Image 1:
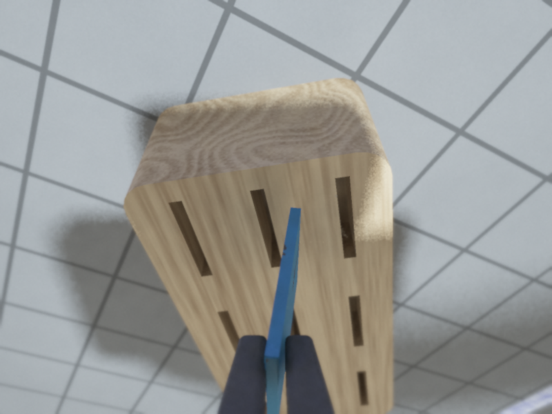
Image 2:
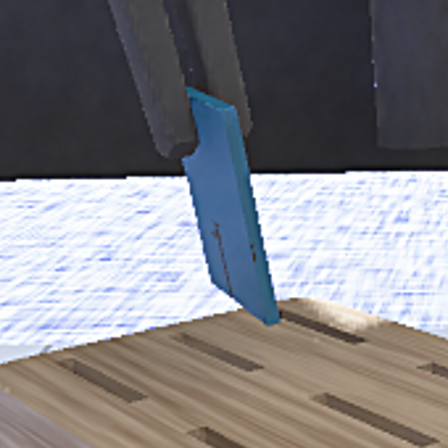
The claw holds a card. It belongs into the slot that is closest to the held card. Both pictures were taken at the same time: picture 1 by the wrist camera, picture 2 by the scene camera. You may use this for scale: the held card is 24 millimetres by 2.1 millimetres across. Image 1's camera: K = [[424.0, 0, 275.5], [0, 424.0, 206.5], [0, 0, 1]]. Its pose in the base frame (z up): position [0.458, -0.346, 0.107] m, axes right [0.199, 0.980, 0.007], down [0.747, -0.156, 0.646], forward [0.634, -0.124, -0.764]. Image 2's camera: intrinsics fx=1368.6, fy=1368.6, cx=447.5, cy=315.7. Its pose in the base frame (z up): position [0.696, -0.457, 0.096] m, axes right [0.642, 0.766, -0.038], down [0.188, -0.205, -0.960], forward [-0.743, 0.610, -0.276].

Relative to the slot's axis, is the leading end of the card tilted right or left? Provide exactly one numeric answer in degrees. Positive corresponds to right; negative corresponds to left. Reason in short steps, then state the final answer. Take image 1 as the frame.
Leading end at [294, 246]
30 mm back along its center line: [273, 380]
If it were straight, that would be at [301, 377]
The difference has a component of 27.7 px left
At about 6.01 px/mm, that's 27.7 / 6.01 = 4.6 mm
Its tail end leans asin(4.6 / 30) = 9° that way, so its leading end points right
=> 9
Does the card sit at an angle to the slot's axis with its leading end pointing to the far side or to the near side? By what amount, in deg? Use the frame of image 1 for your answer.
near side, 3°
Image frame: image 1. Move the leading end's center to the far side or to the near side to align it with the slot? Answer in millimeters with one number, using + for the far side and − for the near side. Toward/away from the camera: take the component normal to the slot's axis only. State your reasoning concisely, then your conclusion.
Image 1: leading end at [294, 246], slot at [267, 231]
Image 2: leading end at [244, 302], slot at [213, 351]
Let g be the gap along the axis, d the offset away from image 1's camera, and s the offset to the right in image 1
s ≈ 5.9 mm
In image 1 it looks 3.3 mm out along the axis: 0.69 g + 0.72 d - 0.03 s = 3.3
In image 2 it looks 6.9 mm out along the axis: 0.96 g - 0.27 d + 0.09 s = 6.9
Solving: g = 6.3 mm, d = -1.2 mm
=> 1.2
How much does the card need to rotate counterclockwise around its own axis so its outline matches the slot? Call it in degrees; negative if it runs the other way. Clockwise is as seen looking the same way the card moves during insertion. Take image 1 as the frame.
10
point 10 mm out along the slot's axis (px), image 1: [267, 263]
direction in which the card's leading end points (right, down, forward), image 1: [0.15, -0.68, 0.72]
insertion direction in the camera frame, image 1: [-0.01, -0.65, 0.76]
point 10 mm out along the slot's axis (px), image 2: [207, 286]
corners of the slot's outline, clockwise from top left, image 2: [164, 336], [182, 332], [266, 367], [247, 372]
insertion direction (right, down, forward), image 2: [0.04, 0.96, 0.28]
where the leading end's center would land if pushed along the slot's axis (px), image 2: [247, 342]
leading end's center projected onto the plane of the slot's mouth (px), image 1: [293, 227]
